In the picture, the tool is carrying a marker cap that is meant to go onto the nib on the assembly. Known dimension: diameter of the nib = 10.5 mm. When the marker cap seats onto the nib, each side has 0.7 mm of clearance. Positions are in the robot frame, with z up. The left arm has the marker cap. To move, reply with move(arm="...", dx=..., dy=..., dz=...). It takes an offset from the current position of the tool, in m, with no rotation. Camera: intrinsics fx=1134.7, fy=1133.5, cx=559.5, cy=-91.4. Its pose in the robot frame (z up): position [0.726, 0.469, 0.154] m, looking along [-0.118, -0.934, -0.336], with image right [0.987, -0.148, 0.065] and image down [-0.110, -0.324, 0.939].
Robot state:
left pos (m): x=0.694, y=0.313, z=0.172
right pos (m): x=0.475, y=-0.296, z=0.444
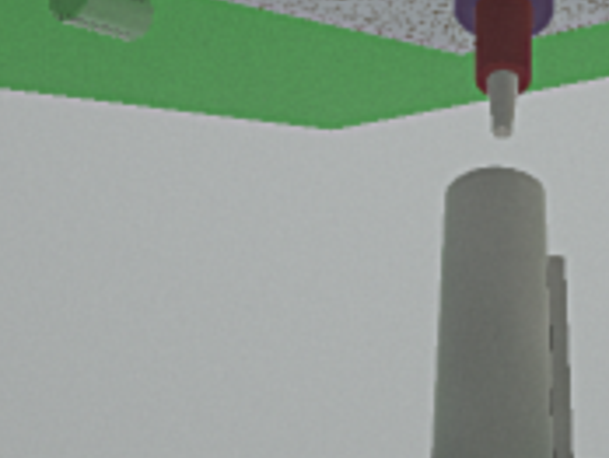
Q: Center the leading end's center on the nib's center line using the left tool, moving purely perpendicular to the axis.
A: move(arm="left", dx=0.001, dy=0.001, dz=0.000)
